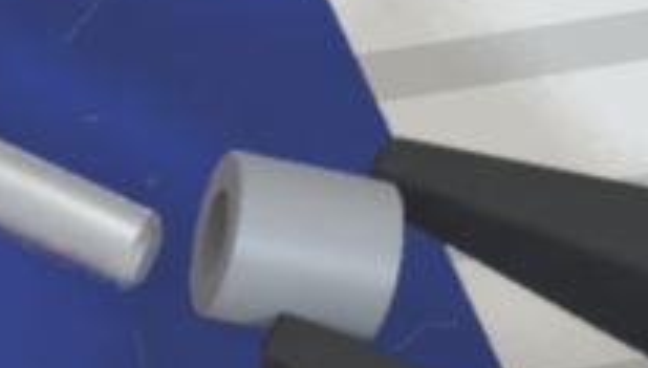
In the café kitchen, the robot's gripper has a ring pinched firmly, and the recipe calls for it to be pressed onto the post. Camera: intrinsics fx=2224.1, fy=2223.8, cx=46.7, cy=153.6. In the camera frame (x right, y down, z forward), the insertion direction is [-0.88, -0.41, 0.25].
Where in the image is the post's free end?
(148, 257)

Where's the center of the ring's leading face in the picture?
(214, 232)

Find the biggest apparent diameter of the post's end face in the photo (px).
61 px

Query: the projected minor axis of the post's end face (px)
12 px

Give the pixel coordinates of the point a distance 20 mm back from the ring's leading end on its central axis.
(359, 261)

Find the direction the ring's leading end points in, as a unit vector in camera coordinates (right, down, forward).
[-0.97, -0.20, -0.16]

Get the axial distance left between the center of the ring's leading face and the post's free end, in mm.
5.1 mm

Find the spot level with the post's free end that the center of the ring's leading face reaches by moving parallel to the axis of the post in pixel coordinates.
(180, 216)

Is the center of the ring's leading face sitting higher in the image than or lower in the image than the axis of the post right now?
Higher

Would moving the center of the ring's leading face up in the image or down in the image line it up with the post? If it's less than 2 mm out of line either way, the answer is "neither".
Down

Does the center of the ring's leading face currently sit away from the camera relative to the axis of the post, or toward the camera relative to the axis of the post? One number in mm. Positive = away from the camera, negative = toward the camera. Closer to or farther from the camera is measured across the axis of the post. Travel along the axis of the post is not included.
7.6

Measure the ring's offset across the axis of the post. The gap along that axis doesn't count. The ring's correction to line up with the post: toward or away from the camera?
Toward

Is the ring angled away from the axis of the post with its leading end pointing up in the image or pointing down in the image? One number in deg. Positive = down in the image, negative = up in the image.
13.6

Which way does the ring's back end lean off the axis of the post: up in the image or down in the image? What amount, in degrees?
Up, 13.6°

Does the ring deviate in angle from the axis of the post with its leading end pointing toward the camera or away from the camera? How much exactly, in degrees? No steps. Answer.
Toward, 24.0°

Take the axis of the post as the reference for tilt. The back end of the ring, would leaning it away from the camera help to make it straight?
No
